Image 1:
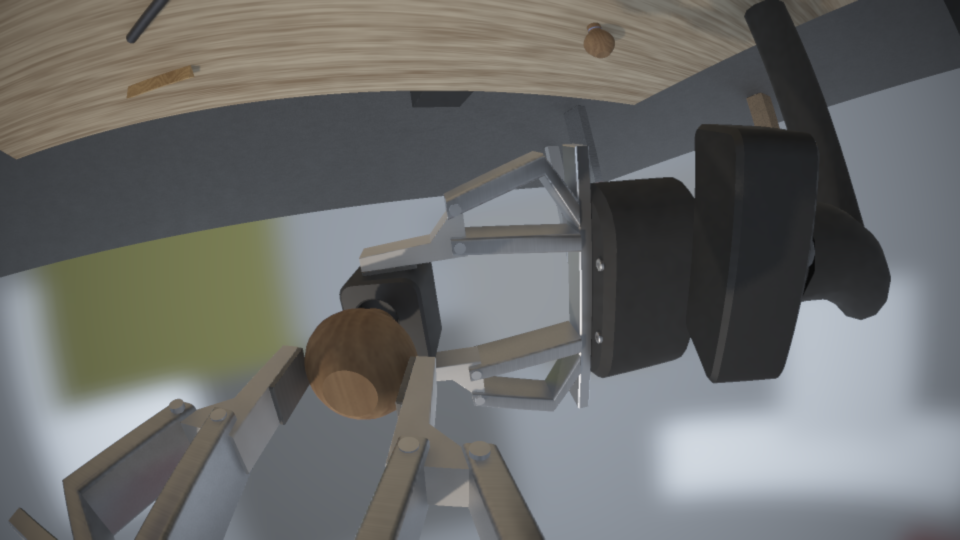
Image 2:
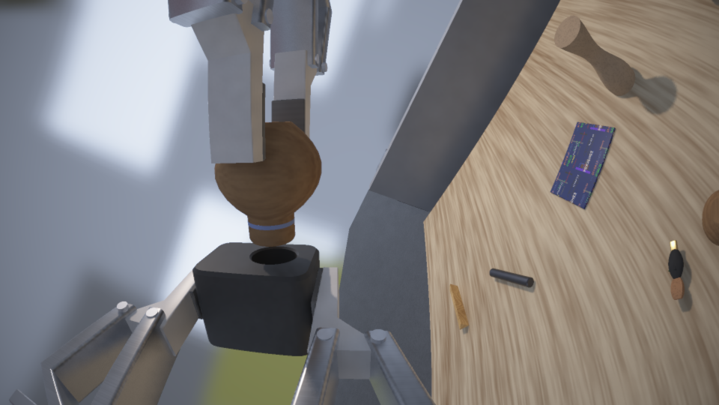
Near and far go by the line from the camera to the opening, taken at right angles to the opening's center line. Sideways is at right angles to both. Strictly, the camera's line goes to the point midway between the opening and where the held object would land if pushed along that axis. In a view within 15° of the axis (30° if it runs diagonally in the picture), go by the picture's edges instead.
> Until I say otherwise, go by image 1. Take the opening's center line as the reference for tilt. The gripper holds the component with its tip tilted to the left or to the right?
The tip is tilted to the left.

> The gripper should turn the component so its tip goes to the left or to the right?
So the tip goes to the right.

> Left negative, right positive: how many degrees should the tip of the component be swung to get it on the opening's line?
3°

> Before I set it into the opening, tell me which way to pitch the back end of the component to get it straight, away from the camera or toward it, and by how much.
Away from the camera by 3°

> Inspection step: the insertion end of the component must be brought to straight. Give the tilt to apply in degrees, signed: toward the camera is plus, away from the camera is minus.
3°

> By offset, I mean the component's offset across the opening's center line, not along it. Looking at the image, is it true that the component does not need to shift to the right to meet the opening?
Yes

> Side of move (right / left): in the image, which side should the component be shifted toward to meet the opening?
Left

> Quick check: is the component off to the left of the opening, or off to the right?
It's off to the right.

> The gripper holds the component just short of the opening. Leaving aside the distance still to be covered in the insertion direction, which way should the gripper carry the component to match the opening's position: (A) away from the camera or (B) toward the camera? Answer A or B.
A

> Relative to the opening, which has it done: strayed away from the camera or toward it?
toward
